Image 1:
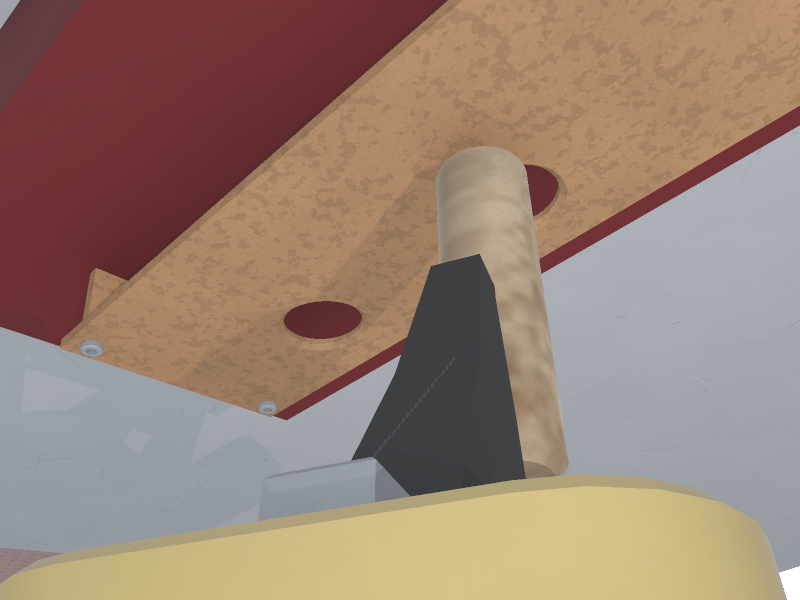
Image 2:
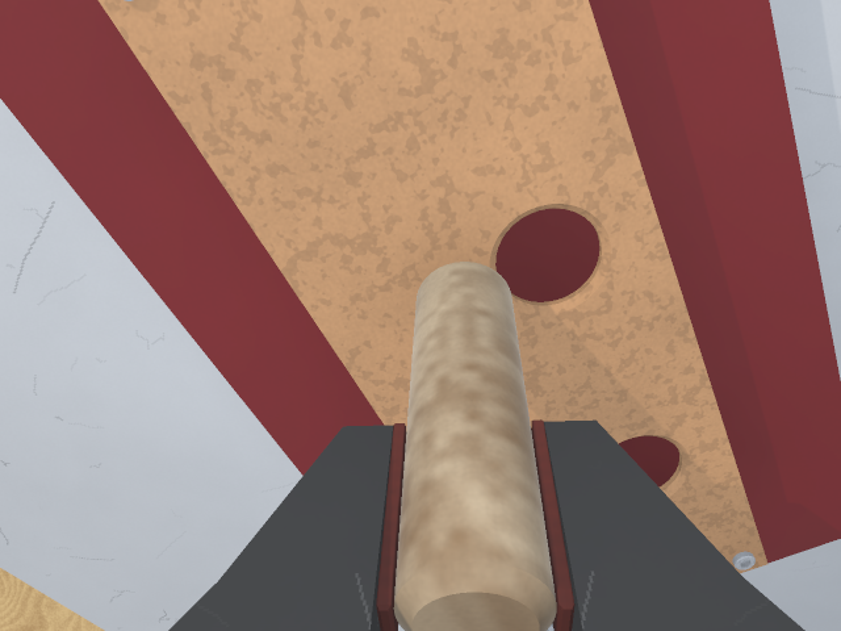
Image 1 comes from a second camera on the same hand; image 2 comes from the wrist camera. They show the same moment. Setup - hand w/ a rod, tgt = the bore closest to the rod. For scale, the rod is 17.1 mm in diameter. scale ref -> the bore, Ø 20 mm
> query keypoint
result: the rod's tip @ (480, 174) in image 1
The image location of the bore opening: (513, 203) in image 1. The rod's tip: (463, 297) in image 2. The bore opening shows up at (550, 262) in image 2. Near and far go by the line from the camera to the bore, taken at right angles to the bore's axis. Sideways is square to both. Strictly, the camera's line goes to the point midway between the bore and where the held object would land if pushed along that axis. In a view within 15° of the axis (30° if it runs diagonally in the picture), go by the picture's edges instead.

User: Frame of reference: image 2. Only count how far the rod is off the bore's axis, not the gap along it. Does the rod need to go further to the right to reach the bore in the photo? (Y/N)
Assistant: Y

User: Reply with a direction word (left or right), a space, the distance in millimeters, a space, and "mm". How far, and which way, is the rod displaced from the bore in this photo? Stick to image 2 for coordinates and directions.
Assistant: left 17.0 mm

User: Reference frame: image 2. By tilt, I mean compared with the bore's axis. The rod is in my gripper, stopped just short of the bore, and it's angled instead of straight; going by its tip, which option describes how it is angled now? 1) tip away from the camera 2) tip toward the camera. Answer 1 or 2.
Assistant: 2

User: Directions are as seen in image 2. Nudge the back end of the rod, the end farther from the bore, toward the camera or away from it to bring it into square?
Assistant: Toward the camera

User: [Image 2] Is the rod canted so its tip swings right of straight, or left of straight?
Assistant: Right

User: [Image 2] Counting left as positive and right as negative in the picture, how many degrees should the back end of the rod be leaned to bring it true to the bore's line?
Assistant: -6.4°

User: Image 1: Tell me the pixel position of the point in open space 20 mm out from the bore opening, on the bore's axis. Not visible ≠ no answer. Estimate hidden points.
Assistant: (532, 279)

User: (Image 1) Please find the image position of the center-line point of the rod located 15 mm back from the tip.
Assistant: (485, 231)

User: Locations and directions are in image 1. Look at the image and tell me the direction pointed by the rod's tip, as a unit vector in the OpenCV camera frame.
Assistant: [0.00, -0.79, 0.62]

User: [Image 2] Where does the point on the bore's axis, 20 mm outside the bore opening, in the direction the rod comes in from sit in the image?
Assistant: (578, 315)

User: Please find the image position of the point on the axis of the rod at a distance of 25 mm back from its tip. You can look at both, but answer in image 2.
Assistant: (466, 387)

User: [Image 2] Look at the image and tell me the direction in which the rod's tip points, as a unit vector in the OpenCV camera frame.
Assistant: [0.03, -0.57, 0.82]

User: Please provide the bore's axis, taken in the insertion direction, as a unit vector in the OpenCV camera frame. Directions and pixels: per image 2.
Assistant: [-0.05, -0.50, 0.86]

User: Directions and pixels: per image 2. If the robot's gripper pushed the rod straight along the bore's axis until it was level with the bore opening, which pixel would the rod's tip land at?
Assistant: (460, 284)

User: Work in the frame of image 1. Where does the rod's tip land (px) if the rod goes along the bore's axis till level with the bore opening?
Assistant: (476, 156)

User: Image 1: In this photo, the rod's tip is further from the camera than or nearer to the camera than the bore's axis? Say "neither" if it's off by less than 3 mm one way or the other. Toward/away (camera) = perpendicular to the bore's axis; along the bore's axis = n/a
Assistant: nearer

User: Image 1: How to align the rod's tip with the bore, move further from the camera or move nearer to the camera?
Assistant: further
